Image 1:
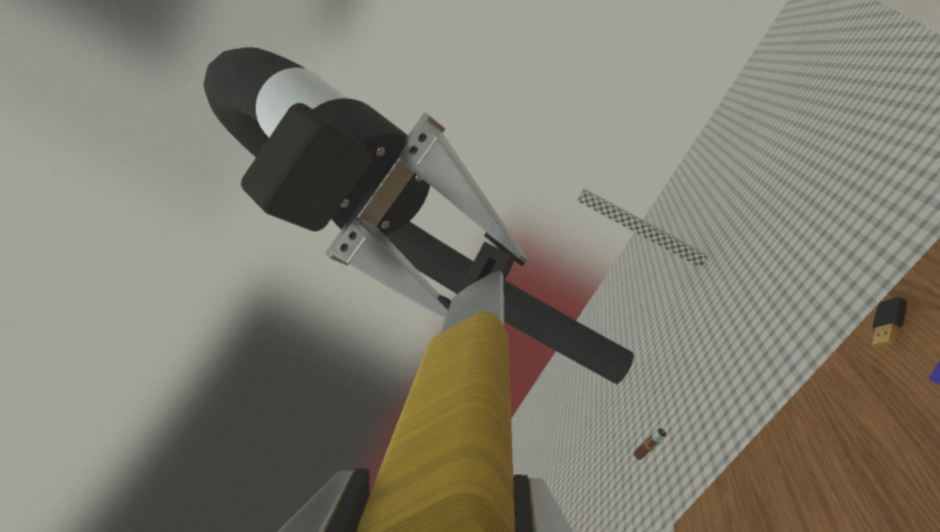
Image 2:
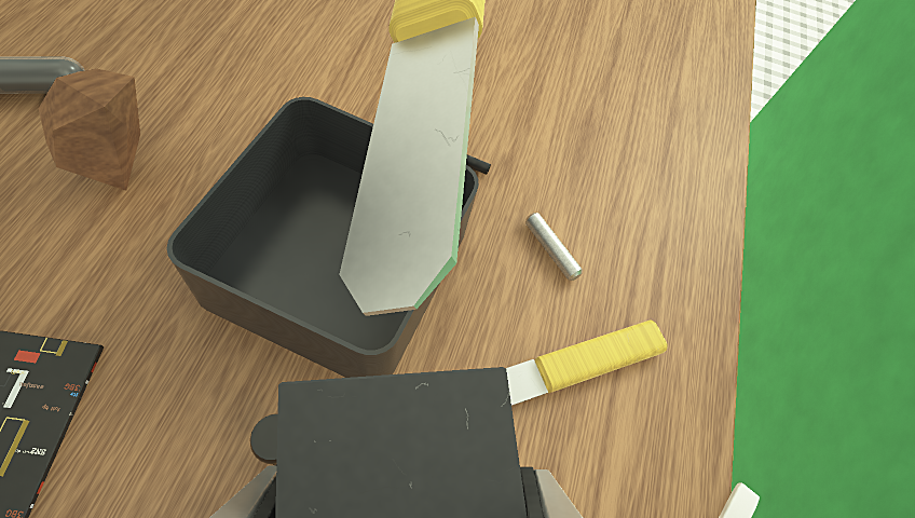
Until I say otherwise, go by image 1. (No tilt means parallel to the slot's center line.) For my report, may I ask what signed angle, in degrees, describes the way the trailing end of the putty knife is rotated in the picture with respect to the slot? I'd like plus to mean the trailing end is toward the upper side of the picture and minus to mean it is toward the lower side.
-14°
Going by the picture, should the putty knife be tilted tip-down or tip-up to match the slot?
tip-down
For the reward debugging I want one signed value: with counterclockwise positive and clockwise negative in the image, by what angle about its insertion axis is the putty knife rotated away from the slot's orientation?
-32°
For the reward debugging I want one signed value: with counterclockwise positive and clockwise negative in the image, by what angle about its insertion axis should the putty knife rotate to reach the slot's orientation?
32°
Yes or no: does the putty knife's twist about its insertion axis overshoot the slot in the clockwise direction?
Yes
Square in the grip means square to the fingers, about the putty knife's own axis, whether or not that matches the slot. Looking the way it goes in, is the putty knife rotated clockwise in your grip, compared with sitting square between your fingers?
No
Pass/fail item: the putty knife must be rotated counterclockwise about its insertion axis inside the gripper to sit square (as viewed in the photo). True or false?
False
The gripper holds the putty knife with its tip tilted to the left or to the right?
The tip is tilted to the left.
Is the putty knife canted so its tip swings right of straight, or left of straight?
Left
